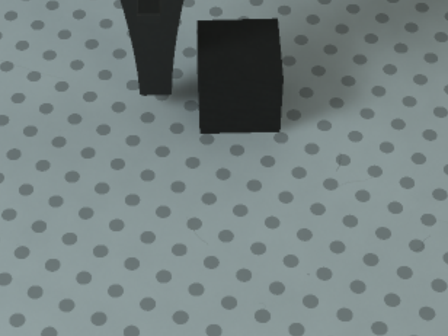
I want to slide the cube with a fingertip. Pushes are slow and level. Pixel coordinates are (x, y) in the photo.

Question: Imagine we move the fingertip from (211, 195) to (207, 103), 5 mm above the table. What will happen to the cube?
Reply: It slides, and turns clockwise by about 20° (seen from above).
